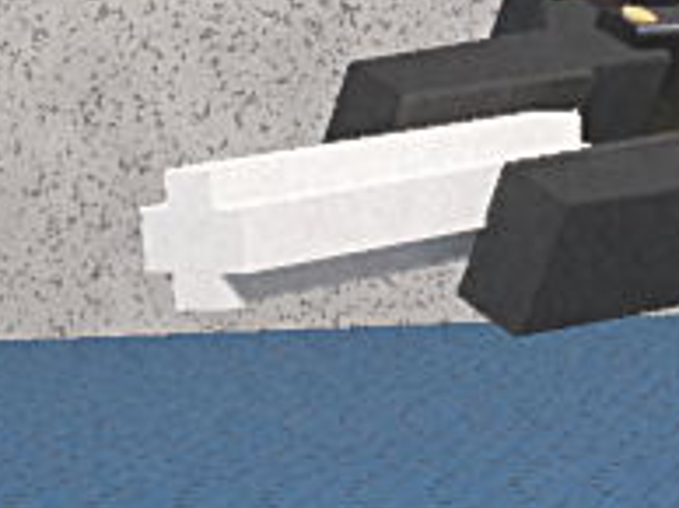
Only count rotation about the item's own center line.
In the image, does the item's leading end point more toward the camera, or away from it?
Toward

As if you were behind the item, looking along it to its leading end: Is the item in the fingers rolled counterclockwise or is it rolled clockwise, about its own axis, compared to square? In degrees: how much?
Clockwise, 29°

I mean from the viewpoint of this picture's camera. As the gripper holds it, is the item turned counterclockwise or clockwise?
Counterclockwise
